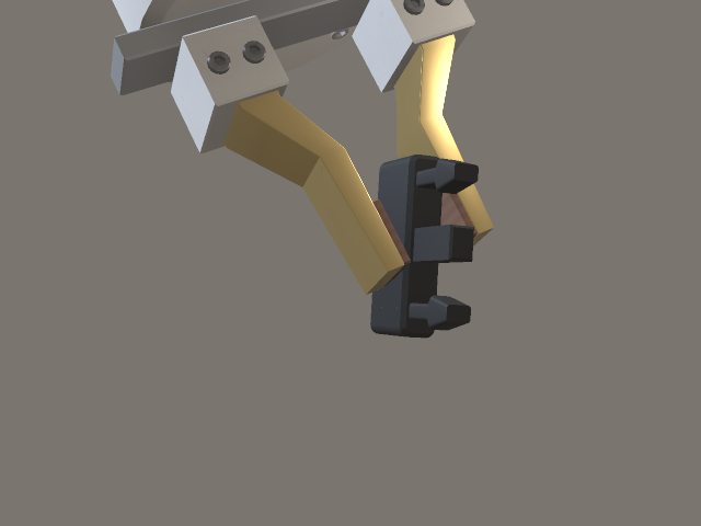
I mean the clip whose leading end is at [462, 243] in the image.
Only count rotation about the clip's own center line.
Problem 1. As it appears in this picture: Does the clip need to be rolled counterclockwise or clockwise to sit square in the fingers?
counterclockwise

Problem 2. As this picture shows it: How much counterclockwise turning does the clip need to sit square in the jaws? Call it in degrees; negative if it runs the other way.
24

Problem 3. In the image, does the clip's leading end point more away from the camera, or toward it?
toward
